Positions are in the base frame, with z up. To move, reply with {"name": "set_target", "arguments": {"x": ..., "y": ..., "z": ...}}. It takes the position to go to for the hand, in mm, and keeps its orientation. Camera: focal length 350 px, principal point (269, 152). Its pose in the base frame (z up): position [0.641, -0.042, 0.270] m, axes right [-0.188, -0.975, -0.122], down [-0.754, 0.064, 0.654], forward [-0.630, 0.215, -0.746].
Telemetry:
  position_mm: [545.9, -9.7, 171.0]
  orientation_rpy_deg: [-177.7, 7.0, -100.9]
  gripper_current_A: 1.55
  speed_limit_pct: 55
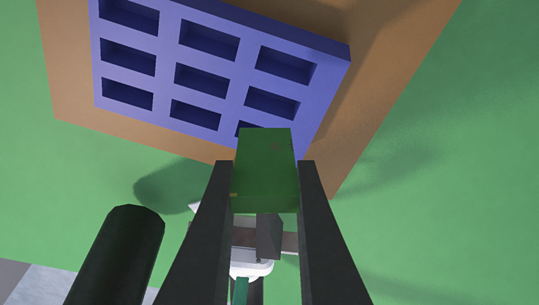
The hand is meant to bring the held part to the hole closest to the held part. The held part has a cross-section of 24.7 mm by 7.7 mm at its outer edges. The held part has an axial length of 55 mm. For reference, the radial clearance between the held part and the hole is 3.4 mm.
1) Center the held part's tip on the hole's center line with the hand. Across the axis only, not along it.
{"name": "set_target", "arguments": {"x": 539.1, "y": -7.3, "z": 171.0}}
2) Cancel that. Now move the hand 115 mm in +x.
{"name": "set_target", "arguments": {"x": 660.9, "y": -9.7, "z": 171.0}}
